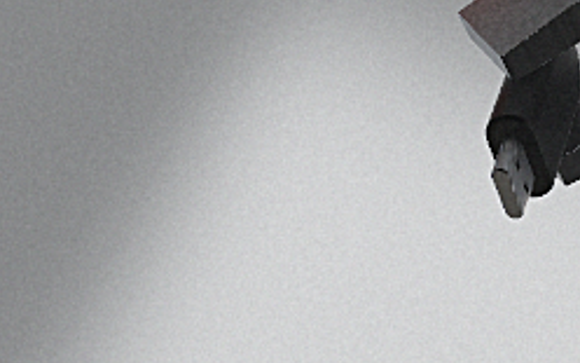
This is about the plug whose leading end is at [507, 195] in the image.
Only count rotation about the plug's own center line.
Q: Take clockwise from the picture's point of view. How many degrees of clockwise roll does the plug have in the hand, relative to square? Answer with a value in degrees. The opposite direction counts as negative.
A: 6
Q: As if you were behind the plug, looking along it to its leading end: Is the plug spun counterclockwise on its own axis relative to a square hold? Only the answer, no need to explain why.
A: Yes
